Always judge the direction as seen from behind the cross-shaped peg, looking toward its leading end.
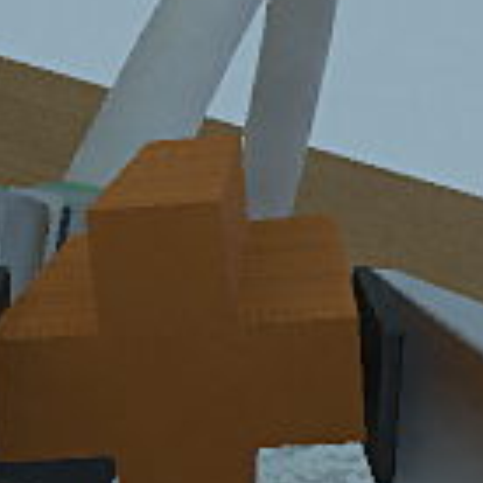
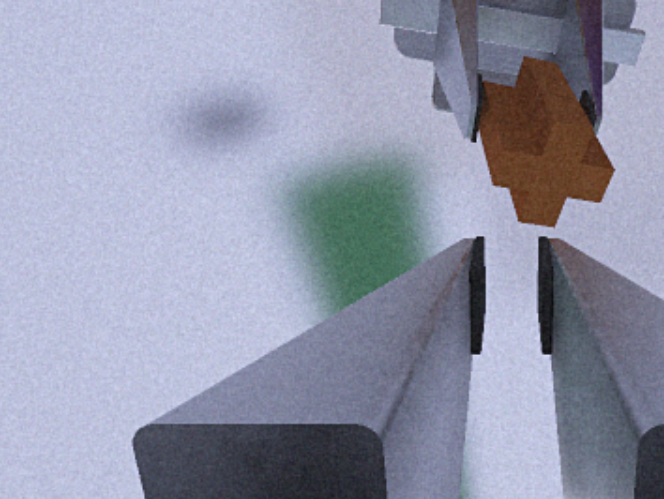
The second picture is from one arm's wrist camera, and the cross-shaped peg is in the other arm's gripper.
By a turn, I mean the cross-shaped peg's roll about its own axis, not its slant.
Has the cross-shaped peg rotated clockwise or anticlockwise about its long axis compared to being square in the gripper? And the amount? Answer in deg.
anticlockwise, 5 degrees

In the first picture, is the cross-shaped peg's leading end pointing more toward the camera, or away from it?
away

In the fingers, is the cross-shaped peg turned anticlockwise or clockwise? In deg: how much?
anticlockwise, 5 degrees
